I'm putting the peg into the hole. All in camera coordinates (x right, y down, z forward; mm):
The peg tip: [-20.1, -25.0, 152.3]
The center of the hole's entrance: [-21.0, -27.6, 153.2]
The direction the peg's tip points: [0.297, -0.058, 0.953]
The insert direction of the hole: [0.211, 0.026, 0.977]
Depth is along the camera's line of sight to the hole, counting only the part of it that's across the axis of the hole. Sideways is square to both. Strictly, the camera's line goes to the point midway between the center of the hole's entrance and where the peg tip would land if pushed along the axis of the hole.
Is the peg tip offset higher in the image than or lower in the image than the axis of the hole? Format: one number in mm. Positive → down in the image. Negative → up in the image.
2
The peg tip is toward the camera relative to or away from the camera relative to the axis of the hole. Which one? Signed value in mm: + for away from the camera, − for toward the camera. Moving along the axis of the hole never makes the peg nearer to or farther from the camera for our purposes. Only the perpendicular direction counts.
-2
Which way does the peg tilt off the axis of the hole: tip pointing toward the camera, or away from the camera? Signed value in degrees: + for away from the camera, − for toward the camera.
-2.1
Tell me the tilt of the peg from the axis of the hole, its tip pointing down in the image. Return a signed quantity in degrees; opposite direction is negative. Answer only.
-6.7
